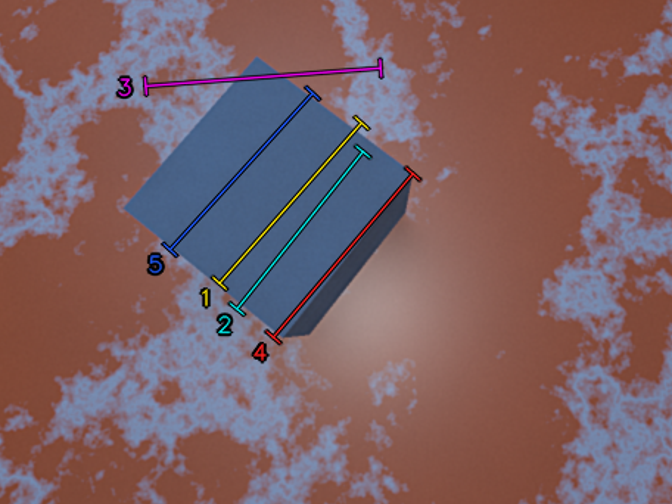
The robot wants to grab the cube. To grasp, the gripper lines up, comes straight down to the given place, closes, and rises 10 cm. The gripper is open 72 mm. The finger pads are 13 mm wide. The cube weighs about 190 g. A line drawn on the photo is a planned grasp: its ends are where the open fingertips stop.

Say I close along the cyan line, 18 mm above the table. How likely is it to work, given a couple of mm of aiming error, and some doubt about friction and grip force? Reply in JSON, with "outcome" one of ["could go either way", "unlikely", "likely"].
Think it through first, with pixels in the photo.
Open fingertips: (237, 309) and (362, 151)
Way in: clear.
The fingers overlap it by 42 mm from their tips.
Width at the pads: 59 mm
Once gripped, the pads press on it head-on.
Weight: about 190 g
Center of mass: (285, 210), 6 mm horizontally from the middle of where it's gripped
The pads can hold that.
Answer: {"outcome": "likely"}
